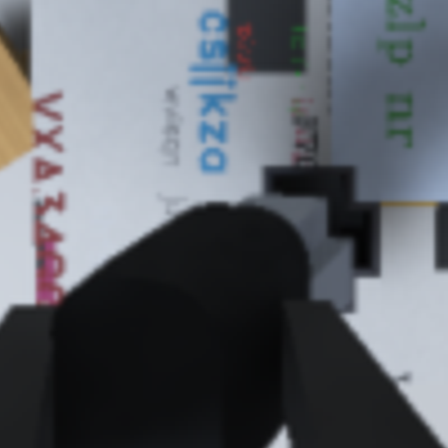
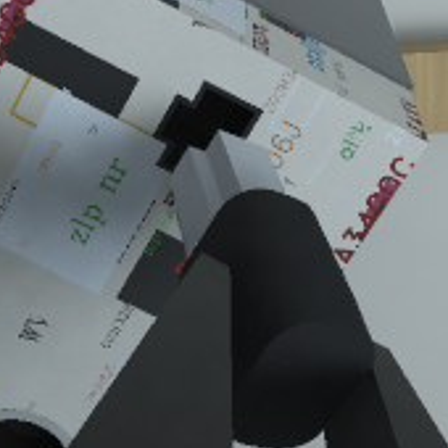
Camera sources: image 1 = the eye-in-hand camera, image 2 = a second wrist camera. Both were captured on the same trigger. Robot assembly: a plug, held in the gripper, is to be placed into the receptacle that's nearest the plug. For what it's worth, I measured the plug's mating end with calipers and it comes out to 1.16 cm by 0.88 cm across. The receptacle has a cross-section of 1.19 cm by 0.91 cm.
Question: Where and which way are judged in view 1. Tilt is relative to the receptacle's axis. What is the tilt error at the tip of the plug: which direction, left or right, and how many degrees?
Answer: Right, 16°

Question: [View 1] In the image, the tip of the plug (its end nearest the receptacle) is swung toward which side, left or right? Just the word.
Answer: right

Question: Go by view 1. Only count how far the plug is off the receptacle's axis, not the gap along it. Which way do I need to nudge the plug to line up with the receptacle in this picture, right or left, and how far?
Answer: Right, 1.8 mm

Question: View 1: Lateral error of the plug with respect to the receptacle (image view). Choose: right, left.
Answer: Left

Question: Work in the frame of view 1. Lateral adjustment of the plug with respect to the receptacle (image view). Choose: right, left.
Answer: Right
